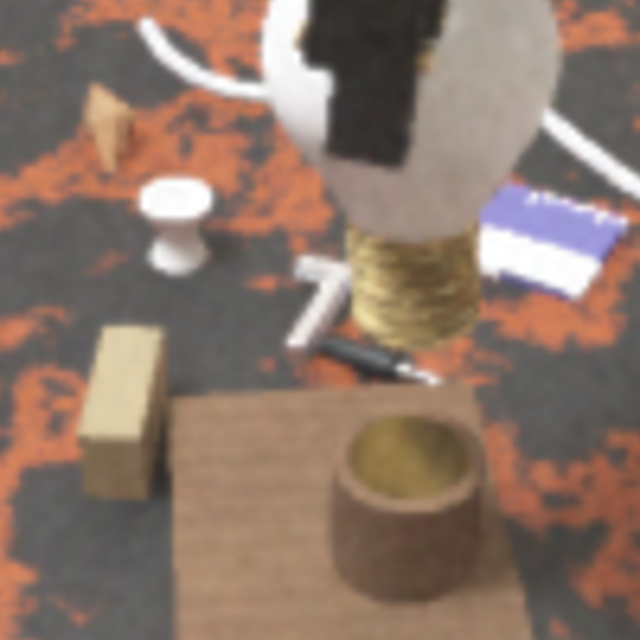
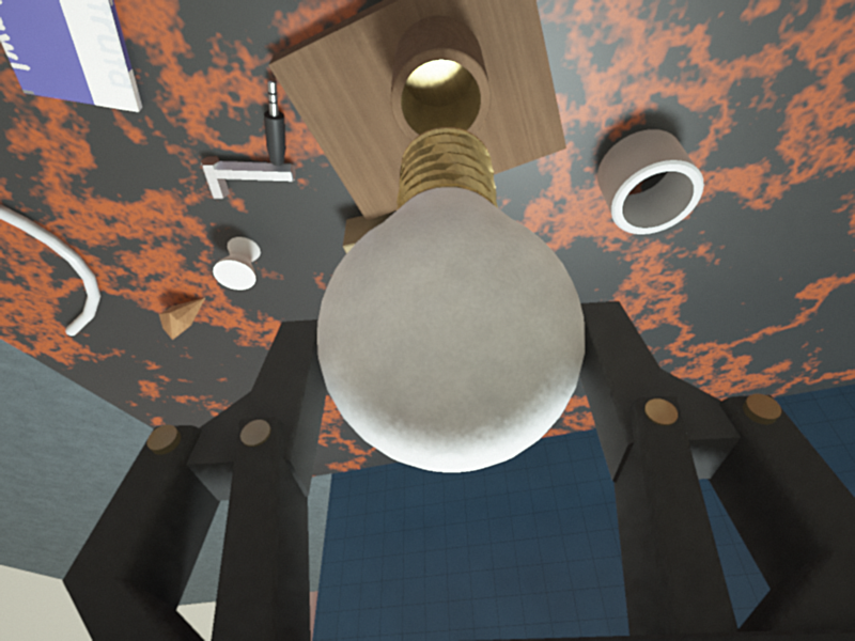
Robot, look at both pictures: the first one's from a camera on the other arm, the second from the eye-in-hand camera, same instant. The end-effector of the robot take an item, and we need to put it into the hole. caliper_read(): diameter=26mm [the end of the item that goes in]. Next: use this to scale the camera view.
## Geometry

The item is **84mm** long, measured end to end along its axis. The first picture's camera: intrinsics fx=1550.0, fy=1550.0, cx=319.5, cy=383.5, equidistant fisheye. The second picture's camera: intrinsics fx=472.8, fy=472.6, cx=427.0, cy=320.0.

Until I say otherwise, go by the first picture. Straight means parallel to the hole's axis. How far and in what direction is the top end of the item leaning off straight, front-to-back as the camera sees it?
2° away from the camera

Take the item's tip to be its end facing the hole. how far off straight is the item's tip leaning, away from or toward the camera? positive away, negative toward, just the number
-2°

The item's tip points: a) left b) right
b

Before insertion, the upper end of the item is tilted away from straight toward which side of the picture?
Left
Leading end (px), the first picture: (416, 315)
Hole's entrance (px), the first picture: (408, 456)
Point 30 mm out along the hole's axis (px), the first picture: (414, 349)
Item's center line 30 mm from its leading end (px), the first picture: (414, 186)
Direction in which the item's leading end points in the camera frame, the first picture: [0.05, 0.78, 0.62]
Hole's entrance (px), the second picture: (440, 103)
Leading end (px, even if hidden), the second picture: (445, 167)
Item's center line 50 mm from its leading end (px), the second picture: (448, 307)
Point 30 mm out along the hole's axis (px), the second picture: (444, 150)
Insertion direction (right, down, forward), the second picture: [-0.02, -0.76, 0.65]
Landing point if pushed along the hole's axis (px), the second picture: (440, 103)
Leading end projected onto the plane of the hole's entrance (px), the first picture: (408, 456)
